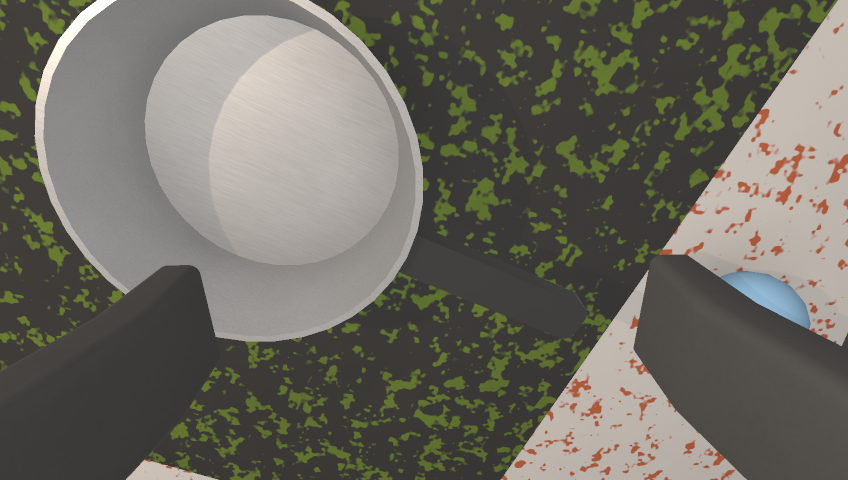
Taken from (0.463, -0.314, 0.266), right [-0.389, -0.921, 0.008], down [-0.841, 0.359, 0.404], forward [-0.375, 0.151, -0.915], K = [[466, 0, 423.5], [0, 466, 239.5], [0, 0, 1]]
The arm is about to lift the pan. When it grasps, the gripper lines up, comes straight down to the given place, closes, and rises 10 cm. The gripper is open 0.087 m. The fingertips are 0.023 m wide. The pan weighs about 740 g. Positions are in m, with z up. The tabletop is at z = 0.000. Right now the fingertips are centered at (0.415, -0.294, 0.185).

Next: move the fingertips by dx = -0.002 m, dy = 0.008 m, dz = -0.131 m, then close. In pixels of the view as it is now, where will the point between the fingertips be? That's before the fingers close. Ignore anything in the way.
(409, 167)

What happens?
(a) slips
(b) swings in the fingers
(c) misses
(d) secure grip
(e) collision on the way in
b

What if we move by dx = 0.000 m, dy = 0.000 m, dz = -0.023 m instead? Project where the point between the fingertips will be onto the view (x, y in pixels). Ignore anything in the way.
(424, 261)

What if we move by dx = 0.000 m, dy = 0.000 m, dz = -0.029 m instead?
(424, 251)
